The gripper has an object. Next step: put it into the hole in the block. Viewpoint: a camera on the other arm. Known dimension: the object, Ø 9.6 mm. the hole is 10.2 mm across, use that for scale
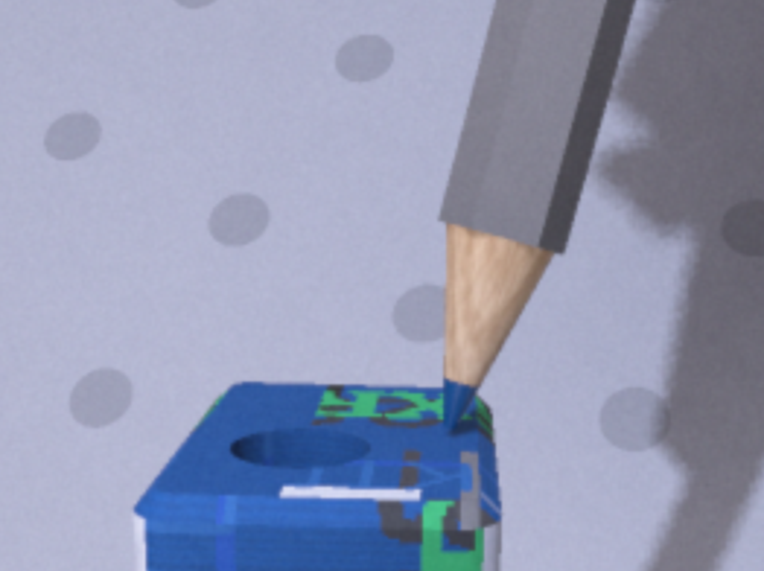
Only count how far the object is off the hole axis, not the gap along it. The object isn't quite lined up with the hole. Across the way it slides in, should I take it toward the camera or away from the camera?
toward
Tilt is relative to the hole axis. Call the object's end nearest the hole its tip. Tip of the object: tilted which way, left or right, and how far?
13.9° to the left
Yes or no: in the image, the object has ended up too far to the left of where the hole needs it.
No
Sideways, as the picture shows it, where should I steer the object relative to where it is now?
Further left
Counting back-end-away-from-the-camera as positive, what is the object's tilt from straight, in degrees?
5.9 degrees
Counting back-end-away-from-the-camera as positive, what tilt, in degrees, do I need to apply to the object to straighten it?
-5.9 degrees
